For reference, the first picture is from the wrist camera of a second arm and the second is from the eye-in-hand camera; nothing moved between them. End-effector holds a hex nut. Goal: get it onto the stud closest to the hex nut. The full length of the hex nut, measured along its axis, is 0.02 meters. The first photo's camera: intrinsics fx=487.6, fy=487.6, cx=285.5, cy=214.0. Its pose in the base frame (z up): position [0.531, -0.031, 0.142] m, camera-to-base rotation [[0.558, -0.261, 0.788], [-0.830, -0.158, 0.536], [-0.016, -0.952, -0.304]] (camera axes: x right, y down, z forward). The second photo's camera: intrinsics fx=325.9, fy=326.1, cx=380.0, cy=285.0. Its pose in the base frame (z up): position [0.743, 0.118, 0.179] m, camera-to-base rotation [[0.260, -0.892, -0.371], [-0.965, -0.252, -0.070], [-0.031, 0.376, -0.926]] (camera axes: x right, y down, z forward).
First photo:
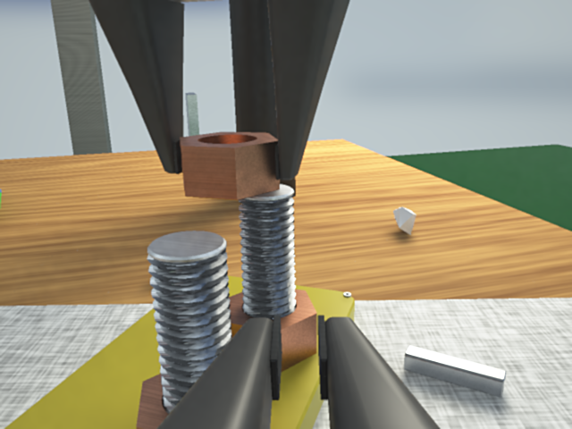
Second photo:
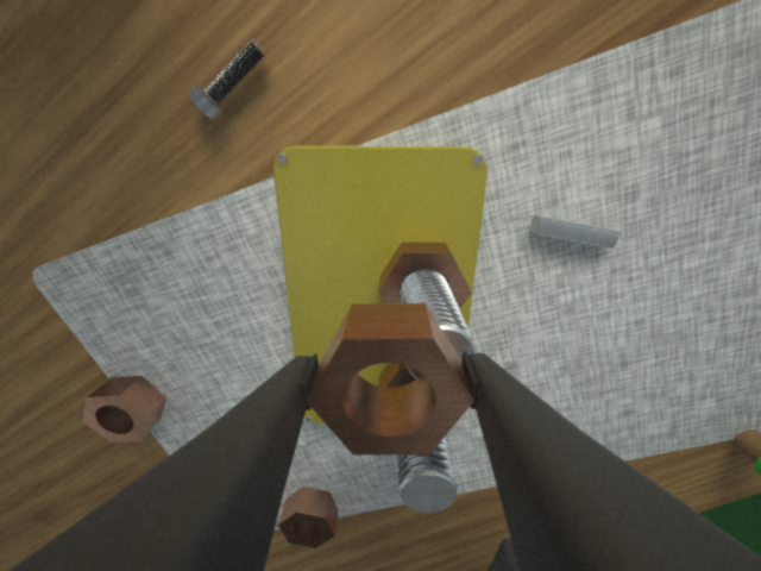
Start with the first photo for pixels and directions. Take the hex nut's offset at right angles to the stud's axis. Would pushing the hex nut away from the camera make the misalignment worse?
Yes
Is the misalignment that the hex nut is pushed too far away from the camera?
Yes
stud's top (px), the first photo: [265, 189]
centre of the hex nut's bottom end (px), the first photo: [230, 186]
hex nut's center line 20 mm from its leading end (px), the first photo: [227, 139]
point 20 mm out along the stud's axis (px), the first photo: [264, 141]
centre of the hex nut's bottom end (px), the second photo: [389, 357]
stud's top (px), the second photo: [440, 358]
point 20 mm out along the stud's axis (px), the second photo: [451, 402]
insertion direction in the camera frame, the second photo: [0.03, -0.38, 0.93]
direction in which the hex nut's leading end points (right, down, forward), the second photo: [0.03, -0.38, 0.93]
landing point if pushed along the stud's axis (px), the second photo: [389, 356]
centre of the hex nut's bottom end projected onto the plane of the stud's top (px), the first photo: [230, 187]
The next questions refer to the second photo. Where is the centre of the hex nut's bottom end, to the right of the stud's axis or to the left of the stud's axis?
left
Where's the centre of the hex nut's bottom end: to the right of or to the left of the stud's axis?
left
